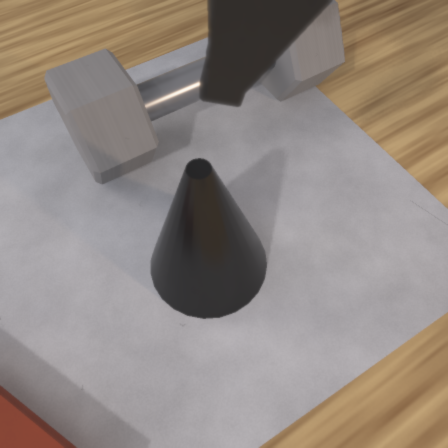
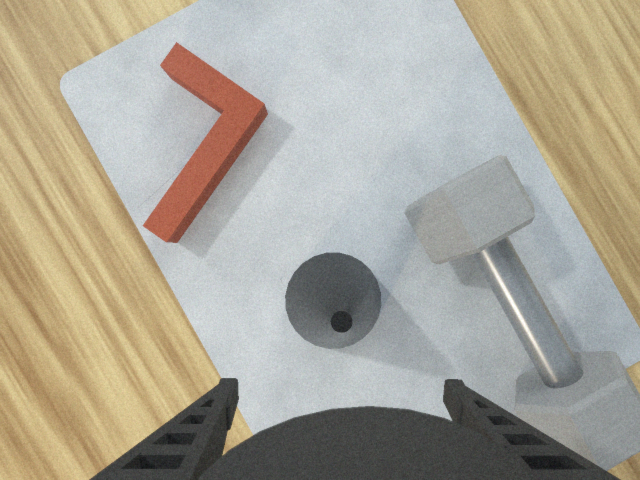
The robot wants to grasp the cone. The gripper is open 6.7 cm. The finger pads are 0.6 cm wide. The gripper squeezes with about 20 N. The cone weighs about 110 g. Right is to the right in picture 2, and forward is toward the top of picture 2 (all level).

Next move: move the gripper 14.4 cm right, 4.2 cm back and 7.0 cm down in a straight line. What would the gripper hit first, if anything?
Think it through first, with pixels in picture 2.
Path of the gripper's tip: (341, 389) to (624, 426)
Height above the table: 16.1 cm to 9.1 cm
Nothing is in the way.
Answer: Nothing
